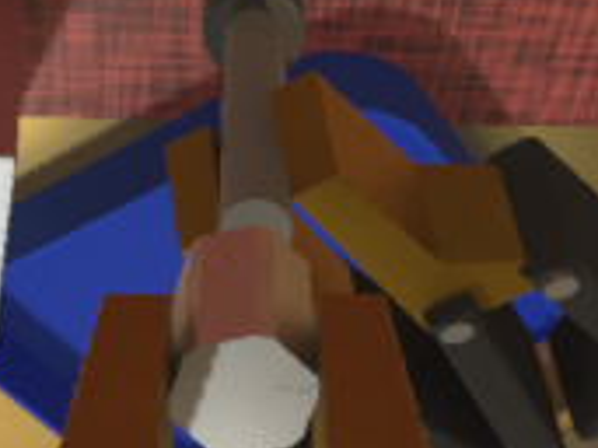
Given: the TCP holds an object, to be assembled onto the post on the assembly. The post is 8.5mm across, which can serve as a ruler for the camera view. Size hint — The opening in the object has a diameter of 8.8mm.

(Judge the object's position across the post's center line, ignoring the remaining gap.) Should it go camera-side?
No.

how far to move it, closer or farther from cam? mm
farther, 2 mm

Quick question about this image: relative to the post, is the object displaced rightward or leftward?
It's displaced leftward.

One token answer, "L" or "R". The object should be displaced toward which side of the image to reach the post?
R

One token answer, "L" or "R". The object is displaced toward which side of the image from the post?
L
